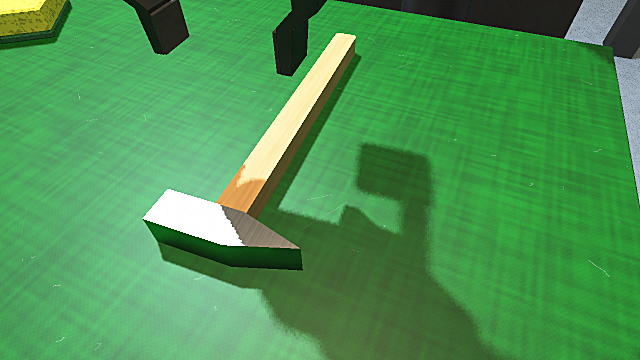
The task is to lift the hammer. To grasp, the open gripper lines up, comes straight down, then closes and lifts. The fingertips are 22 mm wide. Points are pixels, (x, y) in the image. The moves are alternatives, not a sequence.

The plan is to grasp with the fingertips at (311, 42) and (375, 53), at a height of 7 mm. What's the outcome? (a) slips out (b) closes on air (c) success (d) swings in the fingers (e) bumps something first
d

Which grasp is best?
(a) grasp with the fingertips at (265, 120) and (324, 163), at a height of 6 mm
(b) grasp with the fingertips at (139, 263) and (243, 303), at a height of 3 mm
(a)

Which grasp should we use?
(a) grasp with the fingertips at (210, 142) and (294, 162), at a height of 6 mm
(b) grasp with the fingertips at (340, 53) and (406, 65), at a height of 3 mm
(a)
